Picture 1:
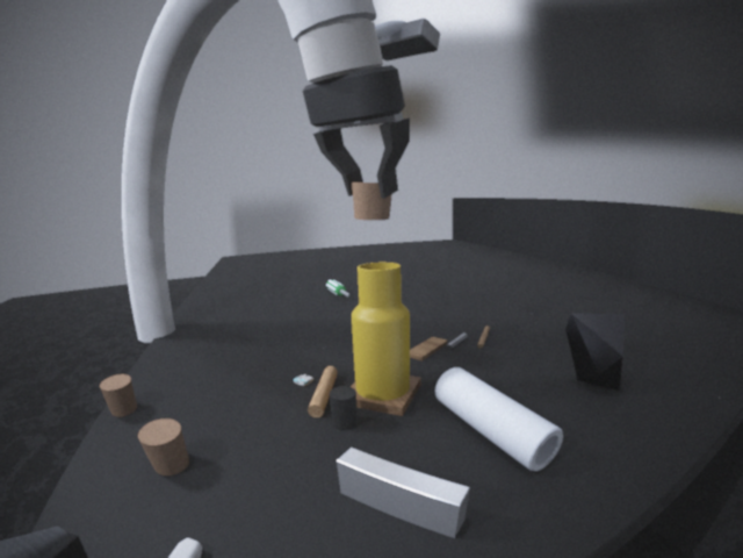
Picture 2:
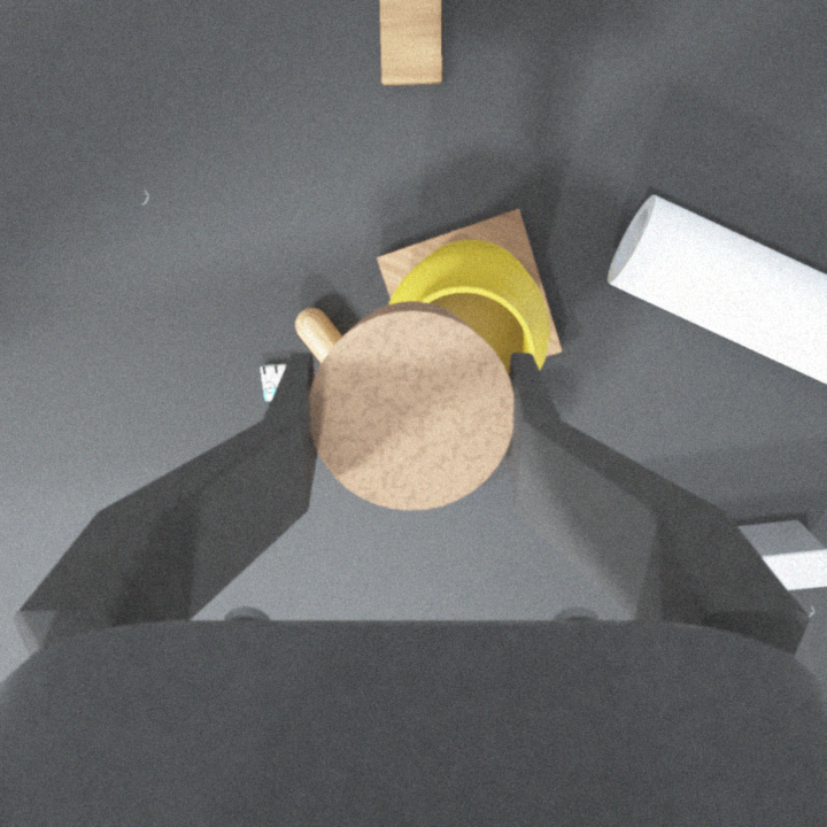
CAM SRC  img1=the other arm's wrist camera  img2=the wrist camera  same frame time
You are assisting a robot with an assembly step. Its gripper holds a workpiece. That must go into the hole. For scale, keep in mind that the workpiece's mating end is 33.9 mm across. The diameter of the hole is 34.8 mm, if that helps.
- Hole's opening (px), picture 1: [379, 266]
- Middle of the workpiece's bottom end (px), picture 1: [371, 218]
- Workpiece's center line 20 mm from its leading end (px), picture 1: [372, 195]
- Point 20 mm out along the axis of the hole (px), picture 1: [378, 243]
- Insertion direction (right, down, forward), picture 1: [0.03, 0.98, 0.22]
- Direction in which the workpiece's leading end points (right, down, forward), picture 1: [-0.03, 0.96, 0.28]
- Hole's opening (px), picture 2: [463, 358]
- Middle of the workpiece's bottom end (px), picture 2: [411, 374]
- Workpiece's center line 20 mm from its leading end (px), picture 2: [411, 397]
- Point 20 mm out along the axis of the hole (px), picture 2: [461, 373]
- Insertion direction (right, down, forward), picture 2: [0.08, -0.25, 0.97]
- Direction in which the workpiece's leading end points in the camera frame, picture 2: [0.00, -0.26, 0.96]
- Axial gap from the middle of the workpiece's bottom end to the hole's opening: 41.5 mm
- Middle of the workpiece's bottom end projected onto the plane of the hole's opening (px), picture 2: [425, 342]
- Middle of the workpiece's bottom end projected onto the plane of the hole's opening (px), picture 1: [373, 264]

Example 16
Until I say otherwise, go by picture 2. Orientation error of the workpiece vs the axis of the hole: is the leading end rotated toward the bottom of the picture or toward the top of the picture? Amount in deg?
1 degree up

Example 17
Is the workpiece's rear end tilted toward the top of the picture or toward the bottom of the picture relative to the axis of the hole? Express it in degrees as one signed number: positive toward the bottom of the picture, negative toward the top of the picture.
1

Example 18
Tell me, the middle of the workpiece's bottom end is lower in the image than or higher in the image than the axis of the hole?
Higher

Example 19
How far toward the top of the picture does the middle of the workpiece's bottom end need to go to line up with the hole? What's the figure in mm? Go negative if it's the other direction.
-4.0

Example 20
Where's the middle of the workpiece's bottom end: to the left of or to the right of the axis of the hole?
Left

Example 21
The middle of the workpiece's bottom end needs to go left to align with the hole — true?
No

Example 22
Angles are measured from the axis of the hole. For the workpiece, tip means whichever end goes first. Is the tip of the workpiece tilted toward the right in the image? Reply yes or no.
no

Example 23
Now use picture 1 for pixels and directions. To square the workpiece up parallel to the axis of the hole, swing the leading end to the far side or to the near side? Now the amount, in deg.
4 degrees to the near side

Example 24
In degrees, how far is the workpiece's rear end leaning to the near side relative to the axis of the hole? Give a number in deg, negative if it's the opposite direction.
4
